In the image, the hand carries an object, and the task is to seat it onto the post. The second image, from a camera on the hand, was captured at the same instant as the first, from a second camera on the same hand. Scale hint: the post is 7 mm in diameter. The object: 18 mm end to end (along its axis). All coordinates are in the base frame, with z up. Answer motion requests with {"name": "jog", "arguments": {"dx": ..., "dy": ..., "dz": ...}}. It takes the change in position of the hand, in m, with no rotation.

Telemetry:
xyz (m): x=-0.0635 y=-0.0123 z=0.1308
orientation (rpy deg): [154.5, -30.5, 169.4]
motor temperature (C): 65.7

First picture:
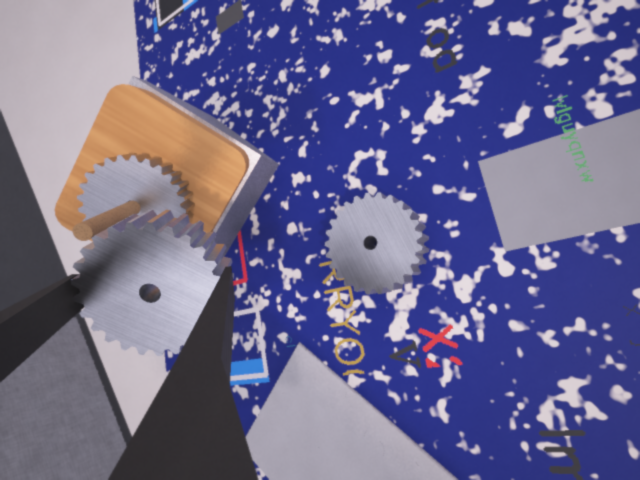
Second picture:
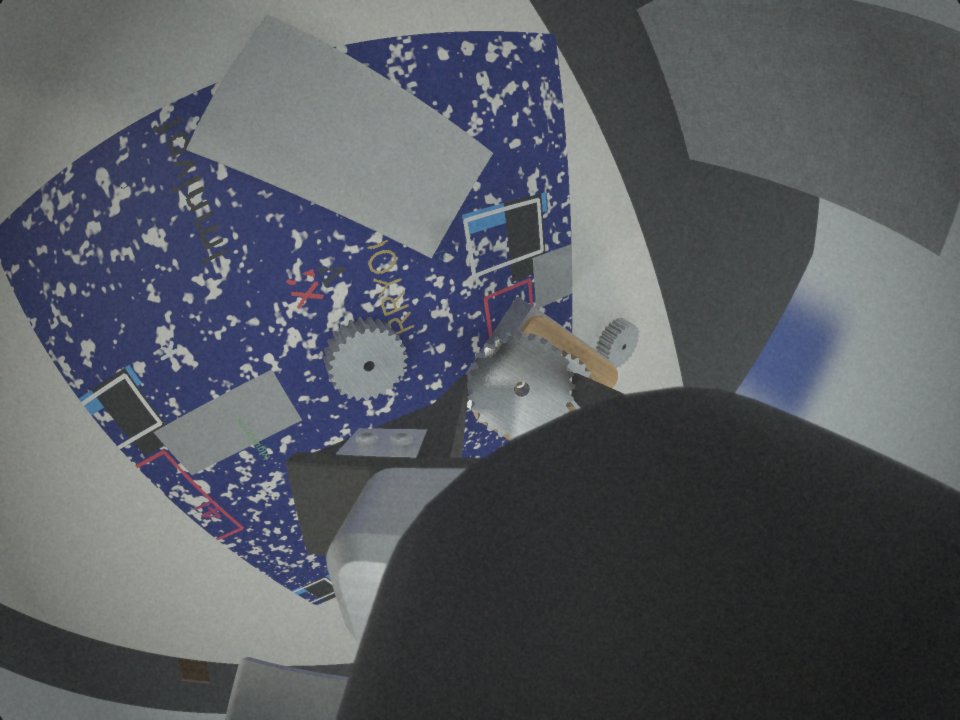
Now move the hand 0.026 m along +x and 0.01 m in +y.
{"name": "jog", "arguments": {"dx": 0.0260, "dy": 0.0100, "dz": 0.0000}}
